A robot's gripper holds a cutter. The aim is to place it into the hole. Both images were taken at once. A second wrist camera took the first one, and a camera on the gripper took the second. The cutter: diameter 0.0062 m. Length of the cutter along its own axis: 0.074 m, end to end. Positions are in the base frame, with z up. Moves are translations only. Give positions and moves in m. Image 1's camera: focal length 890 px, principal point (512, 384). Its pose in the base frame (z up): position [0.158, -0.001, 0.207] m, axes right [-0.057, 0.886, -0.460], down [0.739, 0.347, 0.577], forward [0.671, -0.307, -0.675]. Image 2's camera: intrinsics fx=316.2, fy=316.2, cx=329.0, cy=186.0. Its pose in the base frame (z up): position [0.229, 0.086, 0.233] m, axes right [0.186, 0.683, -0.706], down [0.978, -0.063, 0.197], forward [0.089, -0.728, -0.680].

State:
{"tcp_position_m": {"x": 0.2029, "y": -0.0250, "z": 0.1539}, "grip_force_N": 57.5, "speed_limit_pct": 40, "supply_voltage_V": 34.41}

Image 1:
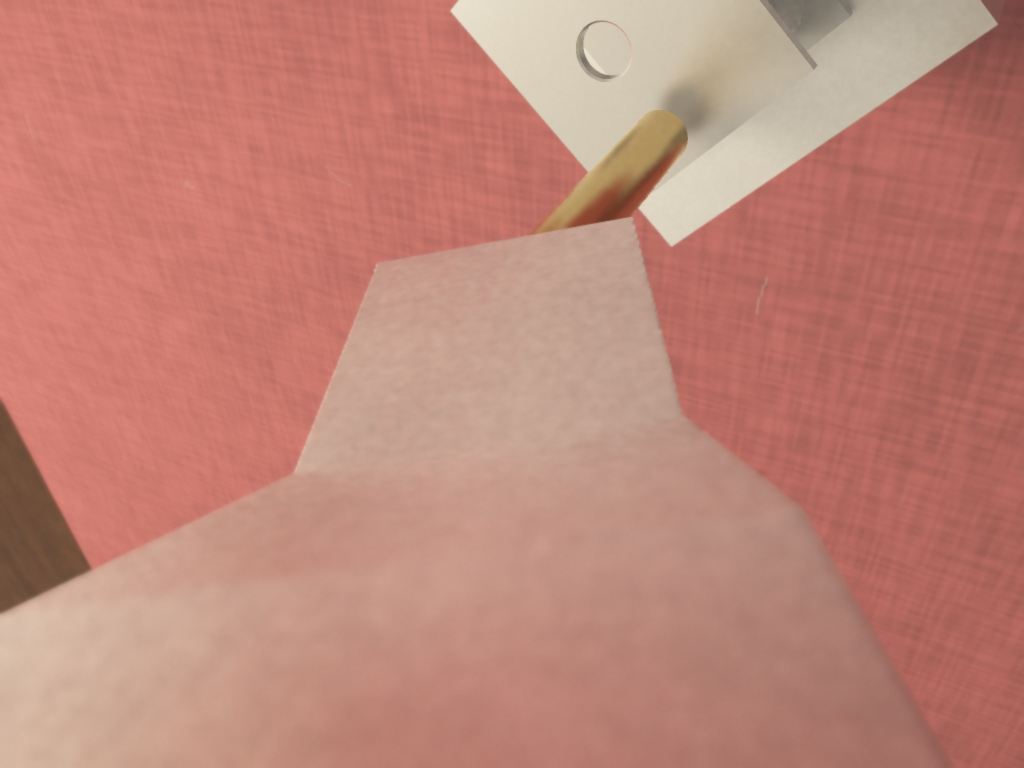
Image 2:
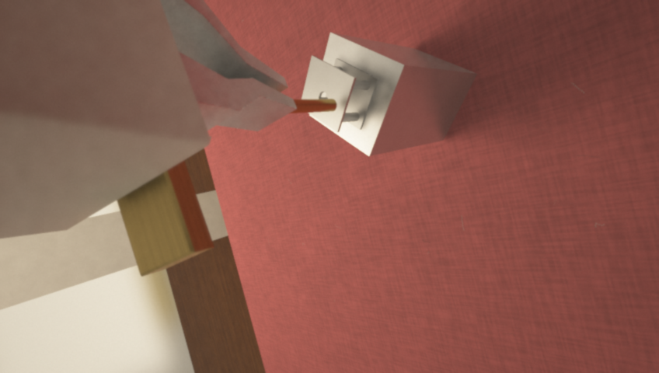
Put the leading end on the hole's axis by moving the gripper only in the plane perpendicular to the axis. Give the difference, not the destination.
{"x": -0.0061, "y": -0.0096, "z": 0.0000}
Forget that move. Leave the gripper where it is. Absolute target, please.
{"x": 0.2029, "y": -0.0250, "z": 0.1539}
